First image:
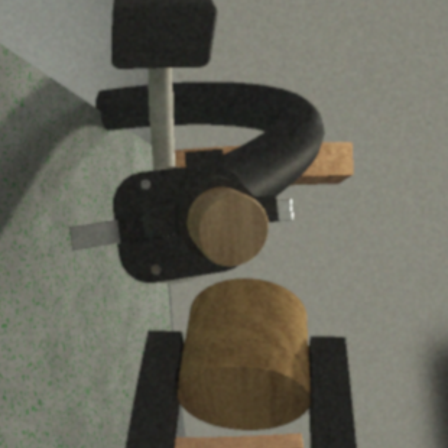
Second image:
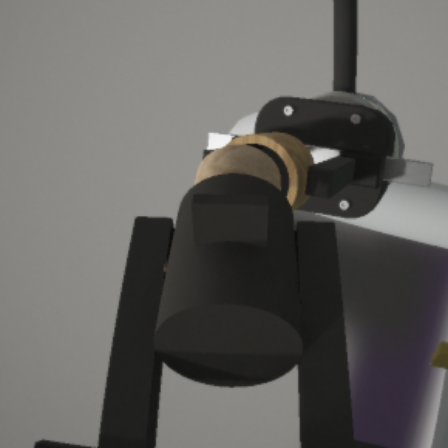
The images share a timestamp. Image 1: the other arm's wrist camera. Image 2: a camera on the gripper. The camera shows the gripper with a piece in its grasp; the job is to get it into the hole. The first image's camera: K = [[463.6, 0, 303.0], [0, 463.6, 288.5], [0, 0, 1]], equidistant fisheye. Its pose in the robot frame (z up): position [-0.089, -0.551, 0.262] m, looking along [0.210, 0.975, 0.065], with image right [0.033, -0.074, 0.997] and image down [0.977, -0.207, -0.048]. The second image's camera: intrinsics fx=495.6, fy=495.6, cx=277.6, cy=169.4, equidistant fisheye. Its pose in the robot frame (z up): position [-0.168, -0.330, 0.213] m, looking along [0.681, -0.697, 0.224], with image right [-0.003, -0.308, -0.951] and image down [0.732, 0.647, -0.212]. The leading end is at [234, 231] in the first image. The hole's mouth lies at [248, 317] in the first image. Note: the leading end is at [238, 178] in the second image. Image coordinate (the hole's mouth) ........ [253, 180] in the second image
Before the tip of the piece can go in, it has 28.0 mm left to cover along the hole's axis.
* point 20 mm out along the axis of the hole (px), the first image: [251, 263]
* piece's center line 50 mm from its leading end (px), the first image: [200, 205]
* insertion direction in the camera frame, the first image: [0.03, 0.74, -0.68]
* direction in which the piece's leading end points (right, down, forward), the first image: [0.40, 0.31, -0.86]
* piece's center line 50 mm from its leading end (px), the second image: [228, 335]
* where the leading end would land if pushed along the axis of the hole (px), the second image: [271, 168]
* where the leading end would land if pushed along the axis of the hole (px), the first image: [225, 304]
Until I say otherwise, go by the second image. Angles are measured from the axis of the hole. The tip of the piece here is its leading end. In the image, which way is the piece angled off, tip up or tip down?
Tip up
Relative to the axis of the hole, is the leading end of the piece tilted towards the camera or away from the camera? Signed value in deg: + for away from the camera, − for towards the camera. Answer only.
8
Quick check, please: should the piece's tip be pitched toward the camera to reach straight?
Yes
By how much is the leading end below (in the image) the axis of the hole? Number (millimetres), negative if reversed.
-2.1
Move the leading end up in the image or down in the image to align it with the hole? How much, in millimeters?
down, 2.1 mm
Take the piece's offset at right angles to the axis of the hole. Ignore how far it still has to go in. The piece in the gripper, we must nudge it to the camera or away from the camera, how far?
Away from the camera, 7.1 mm.
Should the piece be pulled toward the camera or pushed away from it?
pushed
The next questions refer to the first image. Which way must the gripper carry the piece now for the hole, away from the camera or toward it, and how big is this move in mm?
Away from the camera, 4.5 mm.
